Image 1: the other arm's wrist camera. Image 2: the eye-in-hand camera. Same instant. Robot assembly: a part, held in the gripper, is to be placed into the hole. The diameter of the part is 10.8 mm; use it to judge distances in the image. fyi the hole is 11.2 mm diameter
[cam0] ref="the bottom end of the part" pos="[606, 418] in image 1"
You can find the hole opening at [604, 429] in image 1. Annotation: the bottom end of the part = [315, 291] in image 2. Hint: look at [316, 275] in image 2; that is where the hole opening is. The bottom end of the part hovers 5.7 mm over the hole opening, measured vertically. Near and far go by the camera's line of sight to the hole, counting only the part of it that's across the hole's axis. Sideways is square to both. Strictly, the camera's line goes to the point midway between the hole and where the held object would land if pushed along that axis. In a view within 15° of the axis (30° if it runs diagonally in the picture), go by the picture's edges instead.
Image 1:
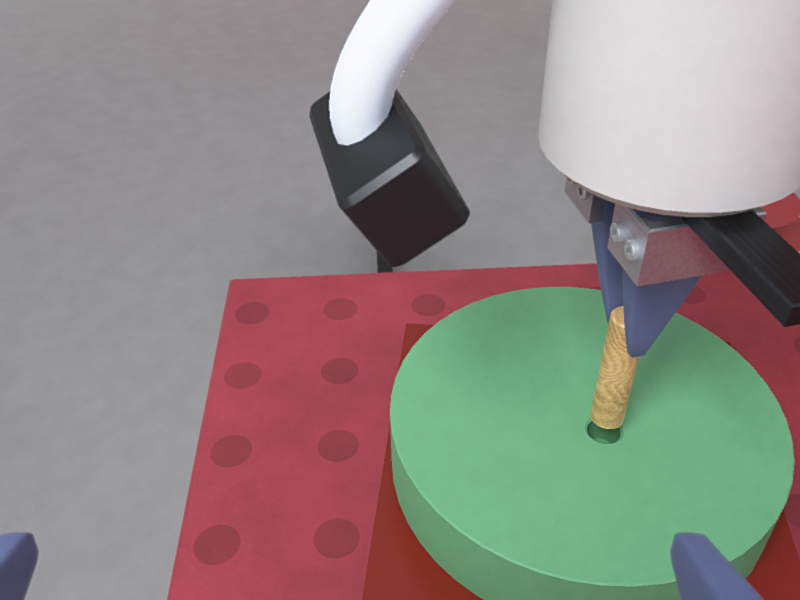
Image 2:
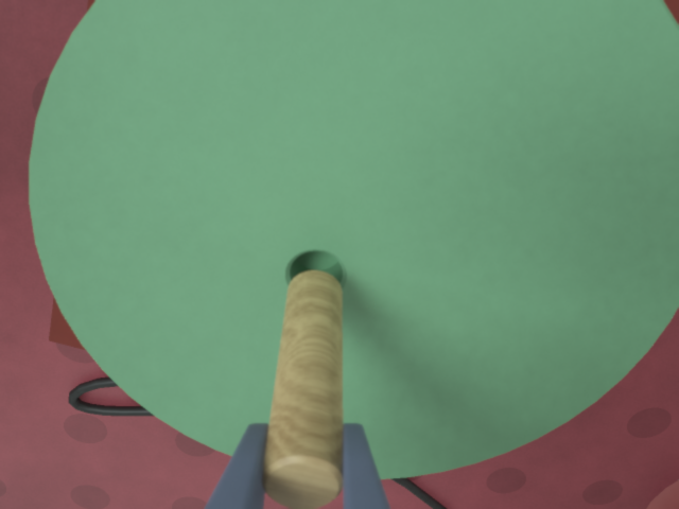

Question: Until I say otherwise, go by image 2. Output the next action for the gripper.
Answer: It's lined up and straight, so push it straight in.
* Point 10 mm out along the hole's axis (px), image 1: [608, 409]
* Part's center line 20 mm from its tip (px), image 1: [616, 375]
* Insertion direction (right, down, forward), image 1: [0.02, 0.77, 0.63]
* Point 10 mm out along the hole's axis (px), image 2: [314, 304]
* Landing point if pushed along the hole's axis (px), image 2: [316, 275]
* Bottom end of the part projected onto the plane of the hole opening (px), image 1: [604, 429]
